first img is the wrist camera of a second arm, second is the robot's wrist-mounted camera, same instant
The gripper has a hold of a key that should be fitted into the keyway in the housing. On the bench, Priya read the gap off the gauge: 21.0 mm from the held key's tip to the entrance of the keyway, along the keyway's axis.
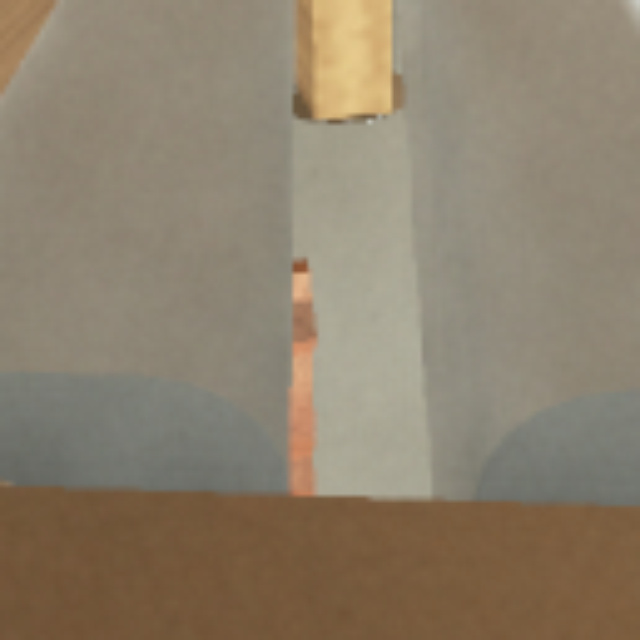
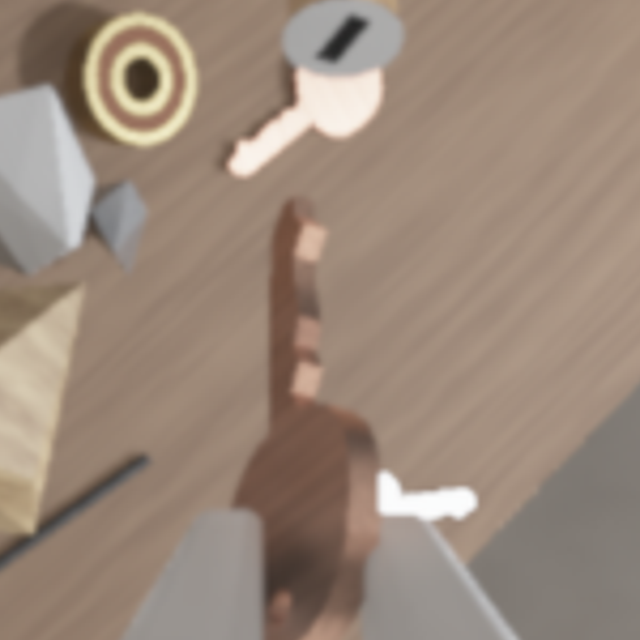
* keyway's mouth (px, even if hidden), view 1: (337, 90)
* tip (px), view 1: (294, 266)
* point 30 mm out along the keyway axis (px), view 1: (342, 373)
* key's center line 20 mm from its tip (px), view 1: (295, 444)
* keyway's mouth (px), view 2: (342, 39)
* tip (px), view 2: (298, 202)
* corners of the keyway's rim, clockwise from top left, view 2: (350, 13), (372, 20), (335, 64), (313, 57)
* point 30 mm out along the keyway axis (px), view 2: (349, 250)
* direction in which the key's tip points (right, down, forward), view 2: [0.04, -0.90, 0.43]
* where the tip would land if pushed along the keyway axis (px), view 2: (295, 59)
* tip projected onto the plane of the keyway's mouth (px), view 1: (290, 70)
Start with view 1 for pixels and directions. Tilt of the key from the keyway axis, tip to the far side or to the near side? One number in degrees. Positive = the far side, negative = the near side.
0
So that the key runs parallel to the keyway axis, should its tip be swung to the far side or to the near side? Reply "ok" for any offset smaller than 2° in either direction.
ok
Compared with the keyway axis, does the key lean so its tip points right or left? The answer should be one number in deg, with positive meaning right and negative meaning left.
1
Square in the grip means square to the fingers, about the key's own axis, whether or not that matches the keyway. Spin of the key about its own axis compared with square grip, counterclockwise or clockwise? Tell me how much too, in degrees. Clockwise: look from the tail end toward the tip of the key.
clockwise, 28°
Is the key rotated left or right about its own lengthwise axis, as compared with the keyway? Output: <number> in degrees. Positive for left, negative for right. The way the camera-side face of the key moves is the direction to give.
-1
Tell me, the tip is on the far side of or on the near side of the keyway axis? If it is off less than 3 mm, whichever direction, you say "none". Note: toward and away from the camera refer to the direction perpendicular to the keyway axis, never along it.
far side
